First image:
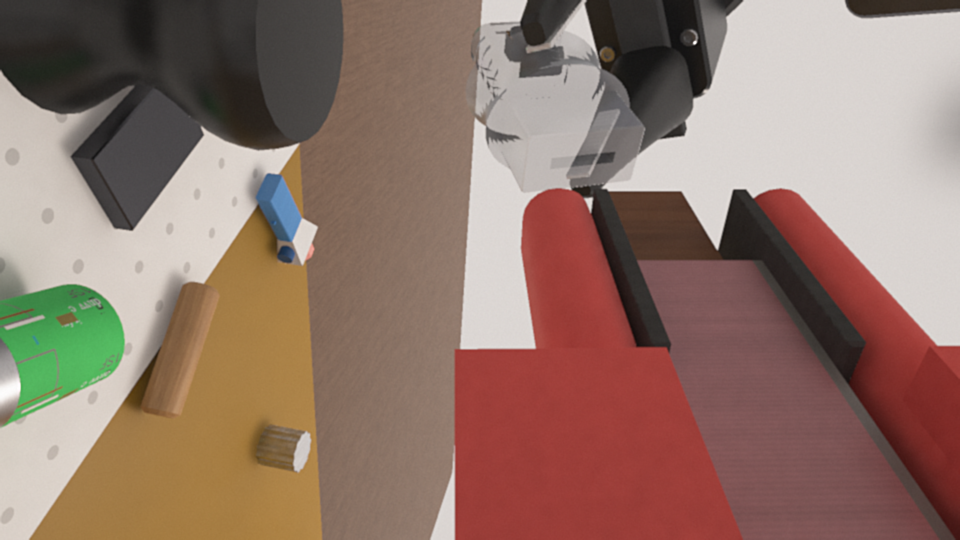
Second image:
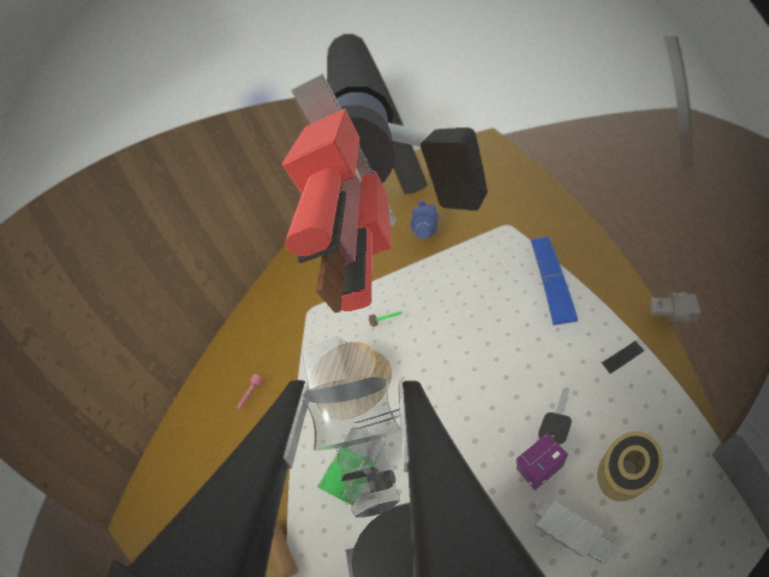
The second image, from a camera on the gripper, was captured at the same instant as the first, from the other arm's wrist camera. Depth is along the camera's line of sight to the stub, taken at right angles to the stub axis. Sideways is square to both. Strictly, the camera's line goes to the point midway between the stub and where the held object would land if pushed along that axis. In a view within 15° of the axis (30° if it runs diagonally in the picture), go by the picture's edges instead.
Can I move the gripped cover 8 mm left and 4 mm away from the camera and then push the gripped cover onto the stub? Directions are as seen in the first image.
Not yet. That move goes the wrong way. Swing the gripped cover's back end 7° right and 16° away from the camera, pivoting on its leading end. Move the gripped cover 8 mm right and 4 mm away from the camera. Then guide it straight on.
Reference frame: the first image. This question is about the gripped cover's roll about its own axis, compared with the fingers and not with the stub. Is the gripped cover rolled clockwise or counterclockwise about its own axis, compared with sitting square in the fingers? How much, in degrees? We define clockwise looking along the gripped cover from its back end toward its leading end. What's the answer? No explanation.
21° counterclockwise
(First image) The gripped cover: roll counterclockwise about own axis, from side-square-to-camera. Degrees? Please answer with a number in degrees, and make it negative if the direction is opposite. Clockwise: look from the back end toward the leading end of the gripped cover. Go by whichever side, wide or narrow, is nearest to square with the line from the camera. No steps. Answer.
36
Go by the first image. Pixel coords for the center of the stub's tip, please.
x=643, y=197
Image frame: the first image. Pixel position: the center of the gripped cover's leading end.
x=582, y=160
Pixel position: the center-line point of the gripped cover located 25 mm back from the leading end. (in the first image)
x=542, y=98
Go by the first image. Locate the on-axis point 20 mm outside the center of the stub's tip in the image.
x=621, y=152
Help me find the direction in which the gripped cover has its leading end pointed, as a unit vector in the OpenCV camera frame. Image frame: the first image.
[0.26, 0.68, -0.69]
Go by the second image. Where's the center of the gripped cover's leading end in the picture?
x=337, y=352
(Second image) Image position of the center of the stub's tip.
x=328, y=302
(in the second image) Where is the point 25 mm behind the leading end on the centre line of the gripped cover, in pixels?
x=354, y=422
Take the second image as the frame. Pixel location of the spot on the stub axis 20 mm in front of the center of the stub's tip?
x=323, y=351
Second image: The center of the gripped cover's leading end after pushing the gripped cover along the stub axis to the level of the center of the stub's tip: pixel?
x=340, y=315
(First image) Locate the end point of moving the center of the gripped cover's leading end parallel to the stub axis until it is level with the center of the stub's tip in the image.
x=596, y=196
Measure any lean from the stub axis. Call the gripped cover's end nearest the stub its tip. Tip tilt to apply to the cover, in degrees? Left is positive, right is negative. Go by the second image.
-16°
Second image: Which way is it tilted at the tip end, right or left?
left
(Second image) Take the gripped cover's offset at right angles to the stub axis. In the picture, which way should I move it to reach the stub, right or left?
left
